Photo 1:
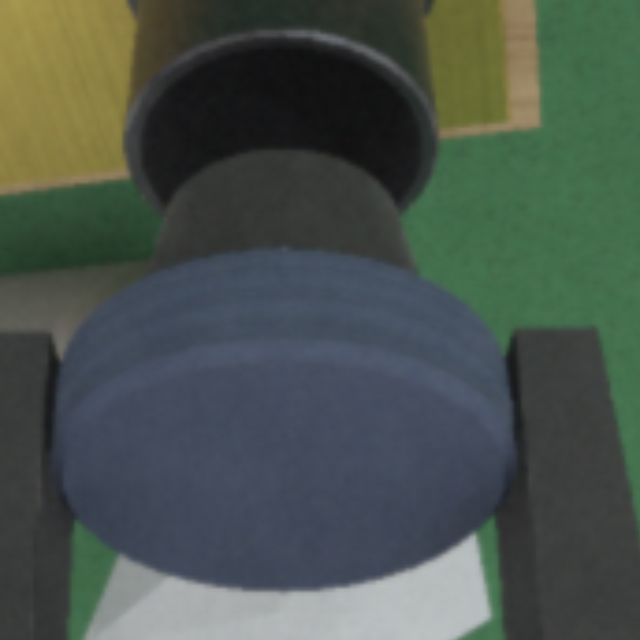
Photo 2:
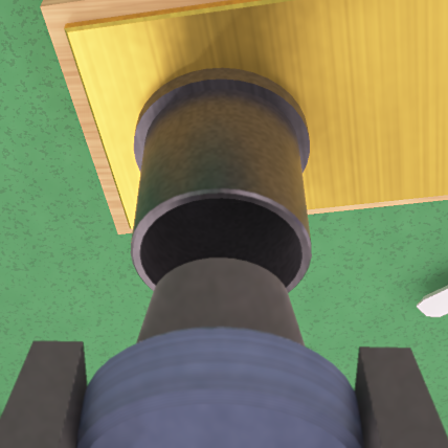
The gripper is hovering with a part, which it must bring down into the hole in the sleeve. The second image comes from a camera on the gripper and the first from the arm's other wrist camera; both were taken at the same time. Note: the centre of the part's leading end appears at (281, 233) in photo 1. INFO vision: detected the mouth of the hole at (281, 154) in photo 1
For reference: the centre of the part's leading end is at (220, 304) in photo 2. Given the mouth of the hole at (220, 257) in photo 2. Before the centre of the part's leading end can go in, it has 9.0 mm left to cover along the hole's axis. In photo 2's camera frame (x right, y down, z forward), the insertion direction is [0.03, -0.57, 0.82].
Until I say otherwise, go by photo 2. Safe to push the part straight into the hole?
Yes. It's lined up and straight, so push it straight in.
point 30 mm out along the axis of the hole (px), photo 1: (283, 448)
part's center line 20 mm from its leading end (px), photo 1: (283, 438)
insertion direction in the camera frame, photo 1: [-0.03, -0.77, 0.64]
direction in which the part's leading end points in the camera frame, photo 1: [-0.03, -0.77, 0.64]
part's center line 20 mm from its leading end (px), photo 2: (219, 442)
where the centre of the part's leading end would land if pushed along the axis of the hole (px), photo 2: (220, 256)
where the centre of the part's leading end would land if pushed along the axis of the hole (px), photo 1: (281, 156)
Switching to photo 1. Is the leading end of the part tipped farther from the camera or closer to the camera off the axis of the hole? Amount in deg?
0°
